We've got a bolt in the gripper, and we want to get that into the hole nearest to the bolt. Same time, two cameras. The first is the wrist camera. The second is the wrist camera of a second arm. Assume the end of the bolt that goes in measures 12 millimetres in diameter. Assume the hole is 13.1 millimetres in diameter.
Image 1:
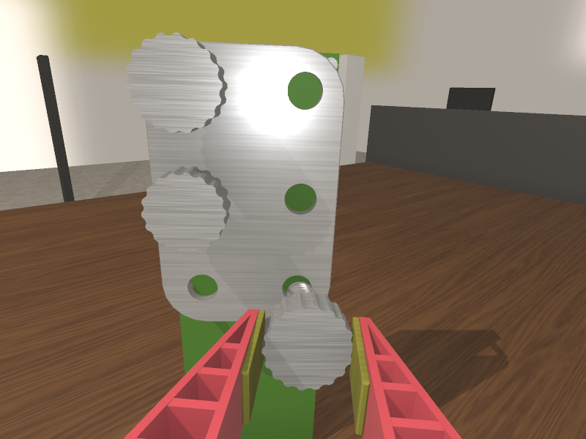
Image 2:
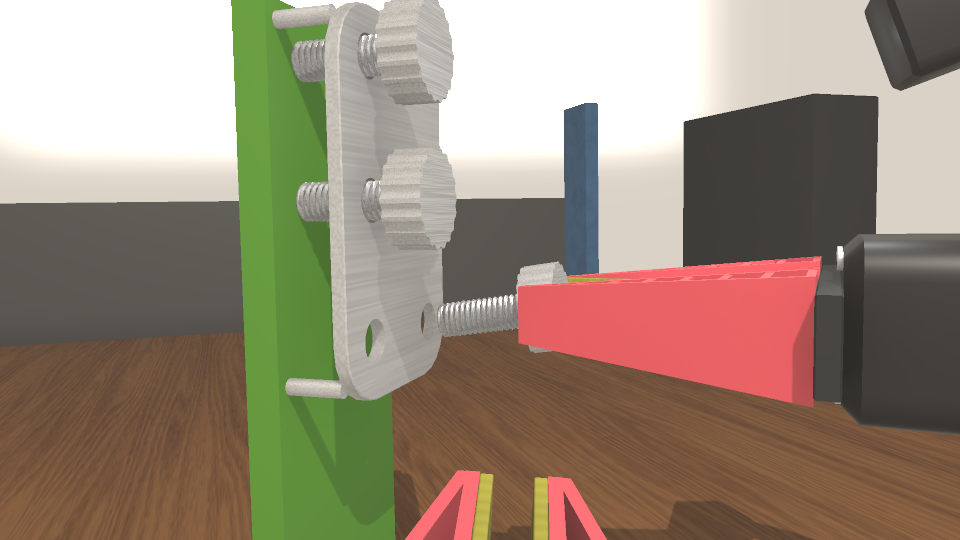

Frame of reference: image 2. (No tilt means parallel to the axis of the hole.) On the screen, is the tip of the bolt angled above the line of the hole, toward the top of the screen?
No
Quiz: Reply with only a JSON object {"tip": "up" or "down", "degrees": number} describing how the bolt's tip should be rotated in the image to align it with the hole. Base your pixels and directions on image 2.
{"tip": "up", "degrees": 8}
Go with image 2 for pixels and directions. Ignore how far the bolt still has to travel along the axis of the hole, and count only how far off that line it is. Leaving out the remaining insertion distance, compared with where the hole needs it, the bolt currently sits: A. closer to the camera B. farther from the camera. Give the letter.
B
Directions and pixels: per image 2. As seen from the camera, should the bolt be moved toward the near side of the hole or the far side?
near
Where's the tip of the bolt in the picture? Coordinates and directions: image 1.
[299, 294]
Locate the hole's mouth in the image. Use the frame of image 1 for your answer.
[296, 288]
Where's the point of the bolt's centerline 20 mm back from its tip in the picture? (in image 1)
[303, 315]
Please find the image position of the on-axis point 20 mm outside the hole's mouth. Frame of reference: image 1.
[299, 315]
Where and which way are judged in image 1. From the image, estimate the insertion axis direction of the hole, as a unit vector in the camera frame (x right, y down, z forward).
[-0.04, -0.33, 0.94]
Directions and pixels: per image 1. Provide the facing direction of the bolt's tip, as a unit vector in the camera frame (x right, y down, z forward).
[-0.05, -0.19, 0.98]
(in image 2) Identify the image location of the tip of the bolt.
[443, 320]
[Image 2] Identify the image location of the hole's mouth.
[428, 321]
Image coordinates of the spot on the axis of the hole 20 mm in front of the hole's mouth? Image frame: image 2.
[483, 323]
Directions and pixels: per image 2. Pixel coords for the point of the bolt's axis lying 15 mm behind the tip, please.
[484, 315]
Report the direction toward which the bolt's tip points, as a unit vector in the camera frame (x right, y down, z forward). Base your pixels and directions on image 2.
[-0.94, 0.14, 0.32]
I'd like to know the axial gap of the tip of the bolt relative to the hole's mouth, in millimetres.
5.2 mm
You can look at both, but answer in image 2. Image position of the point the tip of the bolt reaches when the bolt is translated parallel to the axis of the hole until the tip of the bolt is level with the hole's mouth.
[429, 320]
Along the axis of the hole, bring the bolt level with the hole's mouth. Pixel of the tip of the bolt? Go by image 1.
[298, 287]
